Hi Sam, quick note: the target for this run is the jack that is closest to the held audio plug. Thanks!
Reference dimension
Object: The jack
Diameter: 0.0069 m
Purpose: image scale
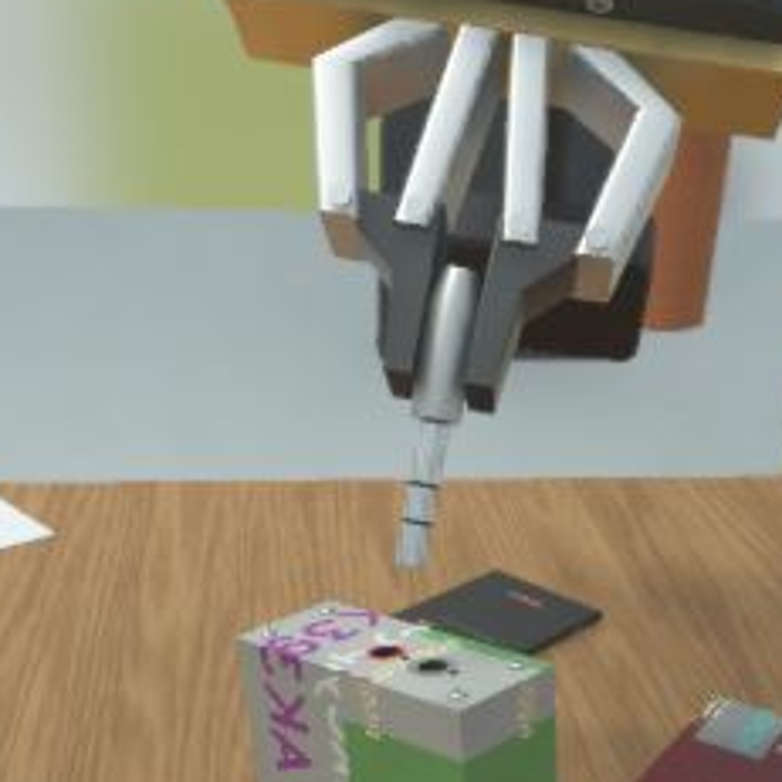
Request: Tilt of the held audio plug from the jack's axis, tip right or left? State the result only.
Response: Left

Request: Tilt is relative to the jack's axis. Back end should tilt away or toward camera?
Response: toward

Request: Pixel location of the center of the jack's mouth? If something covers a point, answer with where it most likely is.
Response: [432, 666]

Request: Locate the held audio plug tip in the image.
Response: [409, 568]

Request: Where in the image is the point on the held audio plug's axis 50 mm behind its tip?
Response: [453, 316]

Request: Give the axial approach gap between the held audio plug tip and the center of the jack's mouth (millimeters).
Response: 22.2 mm

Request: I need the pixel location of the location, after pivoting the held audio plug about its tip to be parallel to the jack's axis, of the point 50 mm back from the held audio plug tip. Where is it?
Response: [388, 312]

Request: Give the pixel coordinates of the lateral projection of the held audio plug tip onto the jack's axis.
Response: [425, 566]
